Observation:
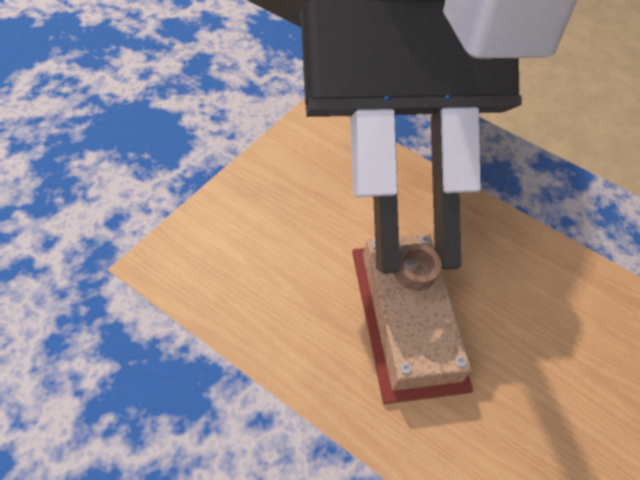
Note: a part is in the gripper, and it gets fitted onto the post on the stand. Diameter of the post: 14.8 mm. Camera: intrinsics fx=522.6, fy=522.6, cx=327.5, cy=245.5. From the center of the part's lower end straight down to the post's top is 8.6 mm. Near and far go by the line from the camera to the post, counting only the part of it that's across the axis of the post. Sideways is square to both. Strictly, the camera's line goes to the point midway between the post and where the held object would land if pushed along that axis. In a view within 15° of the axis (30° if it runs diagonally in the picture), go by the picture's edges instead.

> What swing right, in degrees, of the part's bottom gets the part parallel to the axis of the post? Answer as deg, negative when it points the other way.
0

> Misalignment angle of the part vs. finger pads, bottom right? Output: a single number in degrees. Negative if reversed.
0

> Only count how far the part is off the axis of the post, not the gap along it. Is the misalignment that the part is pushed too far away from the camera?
No

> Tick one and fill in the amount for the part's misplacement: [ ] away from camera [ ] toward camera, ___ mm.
Toward camera, 16 mm

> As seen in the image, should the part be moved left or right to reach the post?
Left

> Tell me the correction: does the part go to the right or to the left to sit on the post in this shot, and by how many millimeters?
To the left, 8 millimeters

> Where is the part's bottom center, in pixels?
(414, 272)

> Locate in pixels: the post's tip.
(407, 254)

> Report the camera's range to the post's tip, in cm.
32.4 cm

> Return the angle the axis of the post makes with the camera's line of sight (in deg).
35 degrees

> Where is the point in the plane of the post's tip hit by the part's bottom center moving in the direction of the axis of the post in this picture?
(411, 279)
